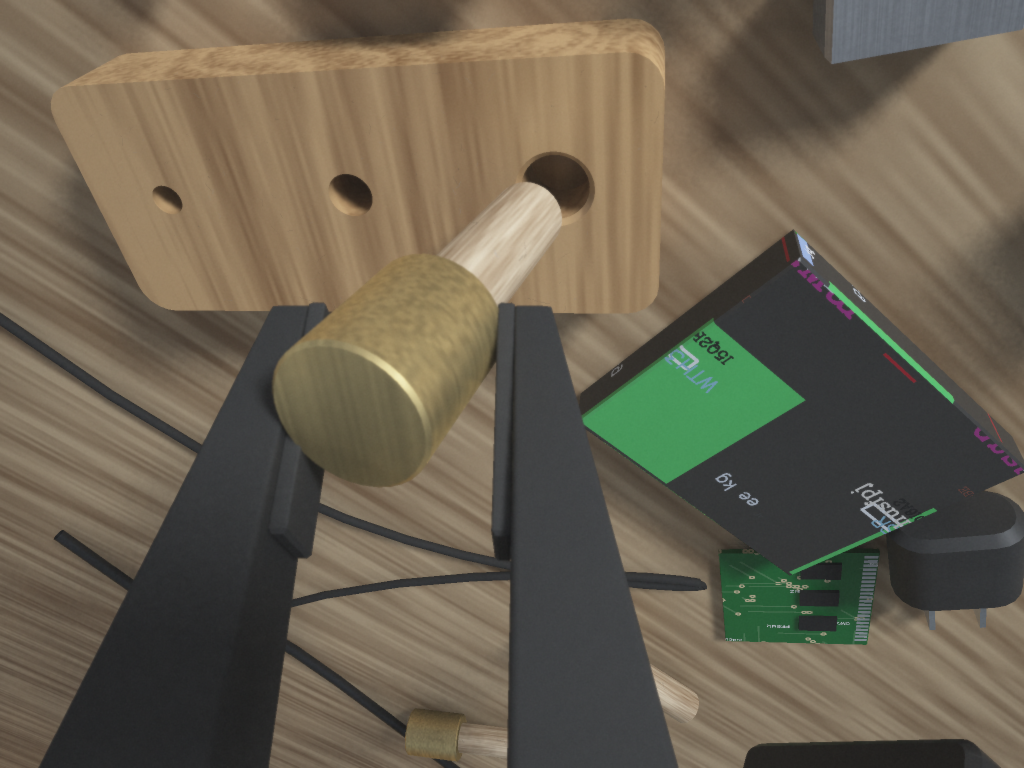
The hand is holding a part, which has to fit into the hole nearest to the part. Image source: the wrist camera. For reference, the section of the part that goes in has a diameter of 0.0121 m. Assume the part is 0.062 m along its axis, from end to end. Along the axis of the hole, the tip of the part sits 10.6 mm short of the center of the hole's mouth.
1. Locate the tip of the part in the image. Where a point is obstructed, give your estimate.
[528, 216]
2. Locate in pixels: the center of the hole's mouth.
[554, 190]
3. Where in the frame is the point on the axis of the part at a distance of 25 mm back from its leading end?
[475, 276]
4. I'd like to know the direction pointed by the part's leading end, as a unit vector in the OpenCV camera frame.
[0.33, -0.53, 0.79]
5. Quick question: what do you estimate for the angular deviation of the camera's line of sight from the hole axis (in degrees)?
27
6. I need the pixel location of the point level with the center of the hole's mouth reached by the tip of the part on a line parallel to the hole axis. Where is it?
[536, 189]
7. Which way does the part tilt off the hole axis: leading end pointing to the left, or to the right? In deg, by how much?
11° right
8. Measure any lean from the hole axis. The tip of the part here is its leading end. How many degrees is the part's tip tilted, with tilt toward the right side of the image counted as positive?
11°
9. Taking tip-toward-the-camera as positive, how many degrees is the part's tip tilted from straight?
-4 degrees
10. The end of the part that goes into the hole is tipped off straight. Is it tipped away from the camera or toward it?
away
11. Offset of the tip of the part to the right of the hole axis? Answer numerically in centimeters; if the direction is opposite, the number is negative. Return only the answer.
-0.33
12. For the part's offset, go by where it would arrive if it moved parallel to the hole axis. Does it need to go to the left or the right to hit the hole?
right
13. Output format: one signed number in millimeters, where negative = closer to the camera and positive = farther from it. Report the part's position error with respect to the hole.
0.8
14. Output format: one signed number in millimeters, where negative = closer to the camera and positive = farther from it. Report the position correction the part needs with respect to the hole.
-0.8
